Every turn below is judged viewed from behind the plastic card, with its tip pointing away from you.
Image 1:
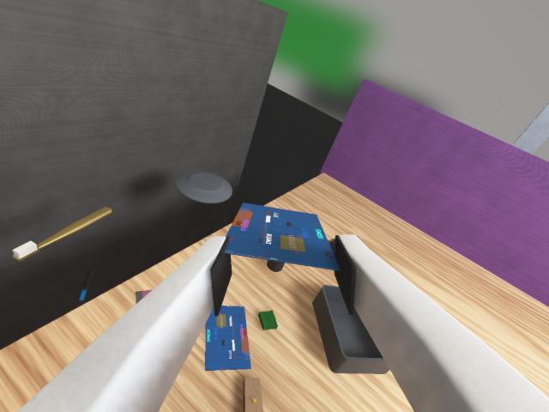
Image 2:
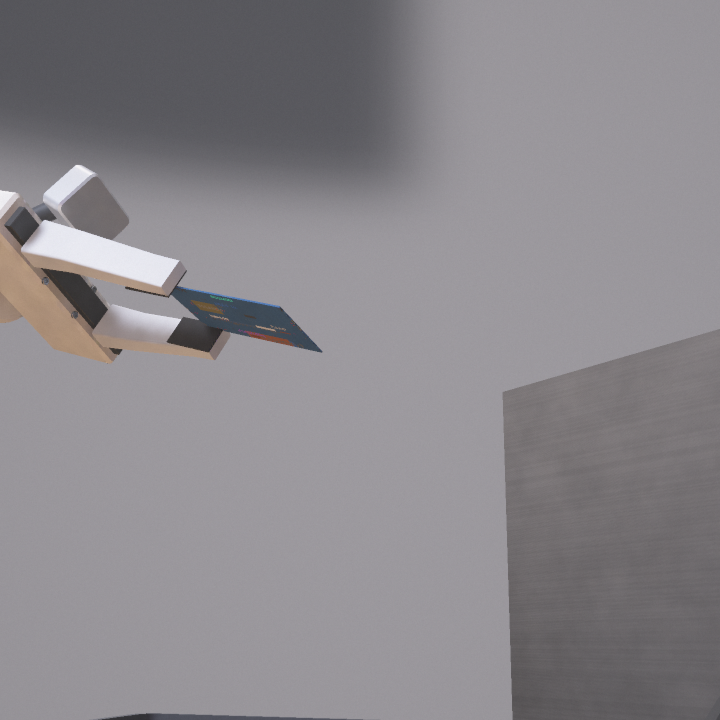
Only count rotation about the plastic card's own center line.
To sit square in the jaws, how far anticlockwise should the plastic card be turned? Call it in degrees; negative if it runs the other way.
10
